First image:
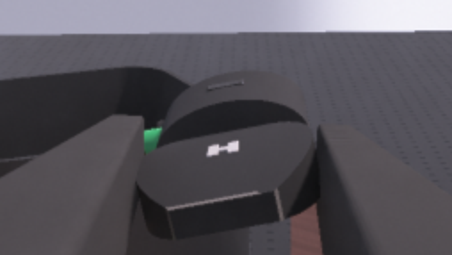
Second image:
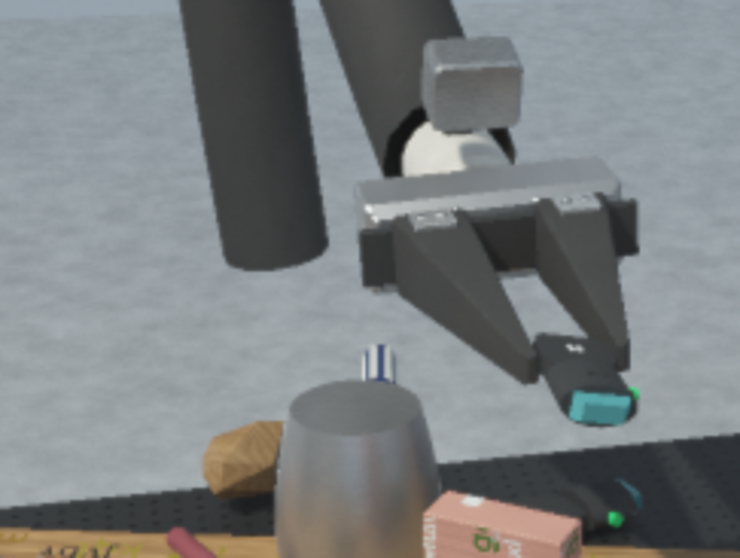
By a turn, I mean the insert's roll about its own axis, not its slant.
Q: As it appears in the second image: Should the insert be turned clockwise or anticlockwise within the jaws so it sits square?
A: anticlockwise
